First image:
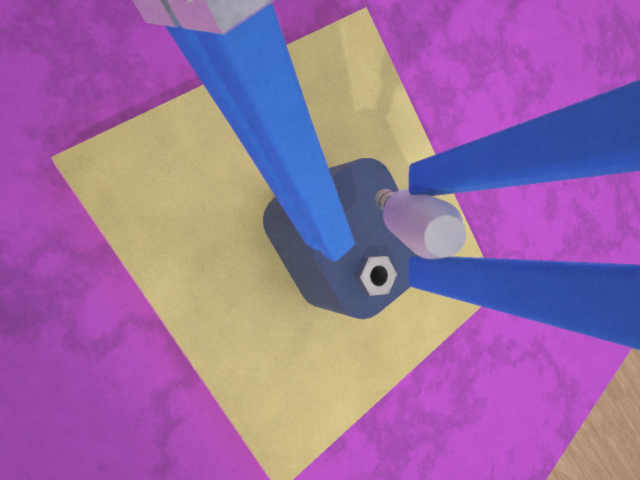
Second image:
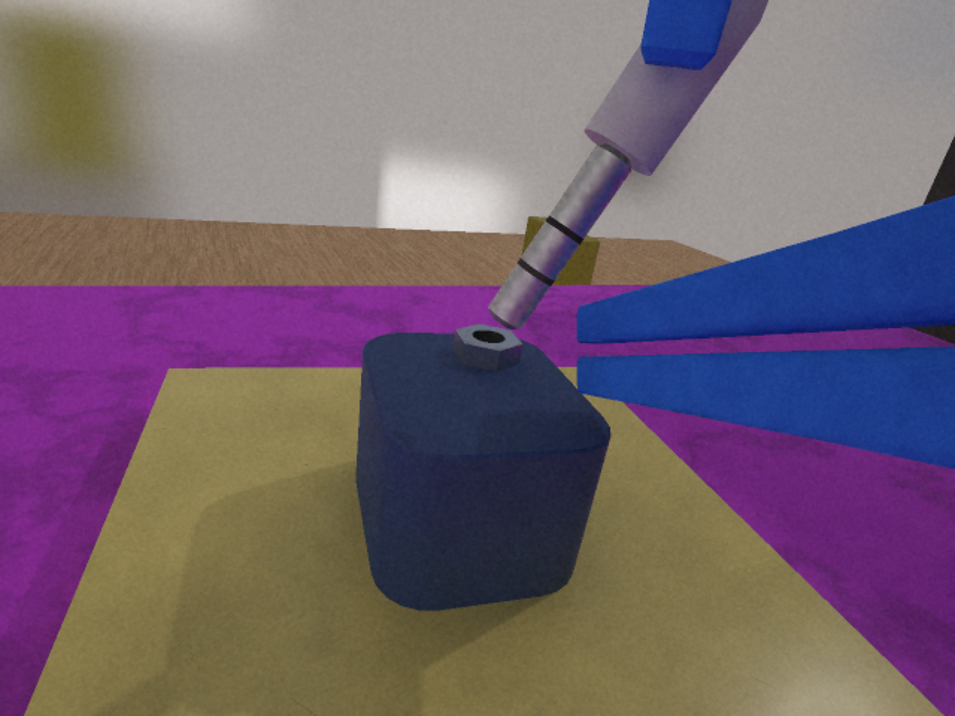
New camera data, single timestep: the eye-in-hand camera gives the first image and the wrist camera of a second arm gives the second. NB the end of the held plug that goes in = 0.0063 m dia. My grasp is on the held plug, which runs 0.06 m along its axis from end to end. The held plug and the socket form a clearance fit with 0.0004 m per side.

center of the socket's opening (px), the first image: [379, 275]
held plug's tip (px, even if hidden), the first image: [384, 199]
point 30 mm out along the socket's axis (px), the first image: [439, 283]
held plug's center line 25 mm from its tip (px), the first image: [402, 210]
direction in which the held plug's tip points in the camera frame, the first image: [-0.05, -0.20, 0.98]
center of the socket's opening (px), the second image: [488, 336]
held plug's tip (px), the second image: [501, 321]
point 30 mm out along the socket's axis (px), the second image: [511, 188]
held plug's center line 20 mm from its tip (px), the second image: [576, 212]
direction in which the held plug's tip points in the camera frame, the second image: [-0.54, 0.79, 0.28]
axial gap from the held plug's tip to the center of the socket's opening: 12.7 mm
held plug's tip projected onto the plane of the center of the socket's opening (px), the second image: [490, 391]
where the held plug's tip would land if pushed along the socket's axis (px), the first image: [362, 202]
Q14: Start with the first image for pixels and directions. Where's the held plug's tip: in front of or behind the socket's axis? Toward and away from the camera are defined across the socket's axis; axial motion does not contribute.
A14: in front
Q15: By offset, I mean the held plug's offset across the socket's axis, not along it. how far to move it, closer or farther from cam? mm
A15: farther, 6.3 mm
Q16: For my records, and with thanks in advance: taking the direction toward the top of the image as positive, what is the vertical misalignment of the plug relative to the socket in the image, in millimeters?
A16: +24.3 mm
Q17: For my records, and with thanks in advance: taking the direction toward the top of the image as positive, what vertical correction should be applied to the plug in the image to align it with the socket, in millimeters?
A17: -24.3 mm
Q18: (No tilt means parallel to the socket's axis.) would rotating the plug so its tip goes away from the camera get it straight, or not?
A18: no
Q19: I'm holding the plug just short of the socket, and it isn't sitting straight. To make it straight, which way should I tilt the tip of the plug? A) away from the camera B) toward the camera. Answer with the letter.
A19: B
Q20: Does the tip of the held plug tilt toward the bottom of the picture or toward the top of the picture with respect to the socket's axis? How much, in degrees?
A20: up, 11 degrees
